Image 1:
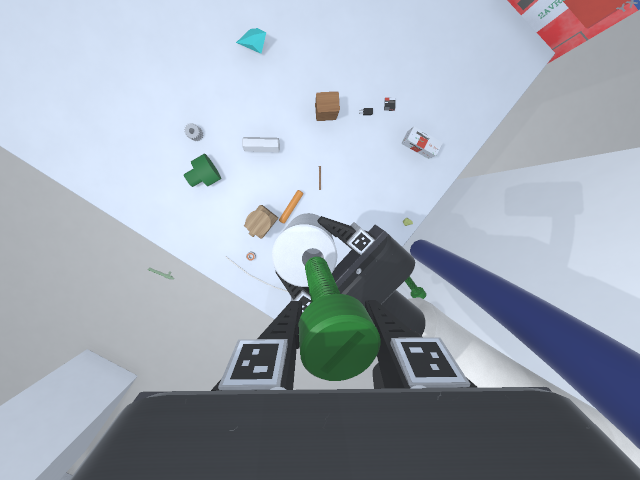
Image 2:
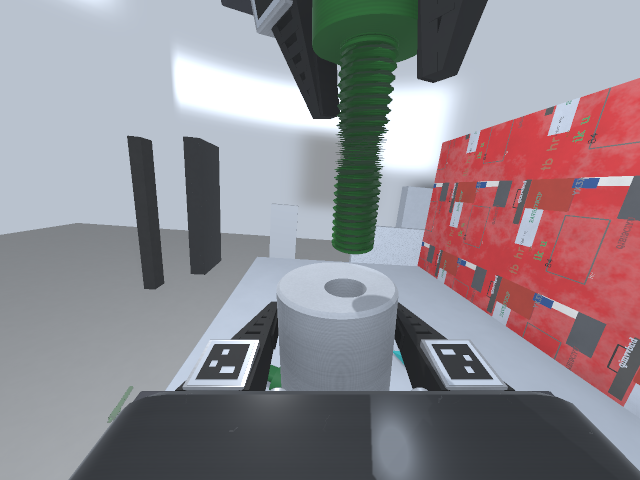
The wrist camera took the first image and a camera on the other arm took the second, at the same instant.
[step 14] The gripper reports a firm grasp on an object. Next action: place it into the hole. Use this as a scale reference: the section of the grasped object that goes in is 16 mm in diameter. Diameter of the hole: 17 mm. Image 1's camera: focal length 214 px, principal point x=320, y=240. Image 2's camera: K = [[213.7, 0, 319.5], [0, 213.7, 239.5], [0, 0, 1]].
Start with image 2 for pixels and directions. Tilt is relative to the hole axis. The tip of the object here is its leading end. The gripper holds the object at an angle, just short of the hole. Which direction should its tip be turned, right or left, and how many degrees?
Right, 2 degrees
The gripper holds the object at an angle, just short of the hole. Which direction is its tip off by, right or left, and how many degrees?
Left, 2 degrees
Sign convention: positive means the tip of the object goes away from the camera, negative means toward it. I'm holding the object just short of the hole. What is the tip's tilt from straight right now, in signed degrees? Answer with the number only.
9
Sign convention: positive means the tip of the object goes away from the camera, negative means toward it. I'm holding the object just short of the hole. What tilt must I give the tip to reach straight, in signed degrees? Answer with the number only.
-9
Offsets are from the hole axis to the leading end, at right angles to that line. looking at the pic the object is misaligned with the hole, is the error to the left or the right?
to the right
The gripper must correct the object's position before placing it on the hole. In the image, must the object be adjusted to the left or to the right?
To the left
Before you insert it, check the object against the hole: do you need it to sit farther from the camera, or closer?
Farther
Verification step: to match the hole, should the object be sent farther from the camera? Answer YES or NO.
YES
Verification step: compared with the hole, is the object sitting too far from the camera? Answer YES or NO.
NO
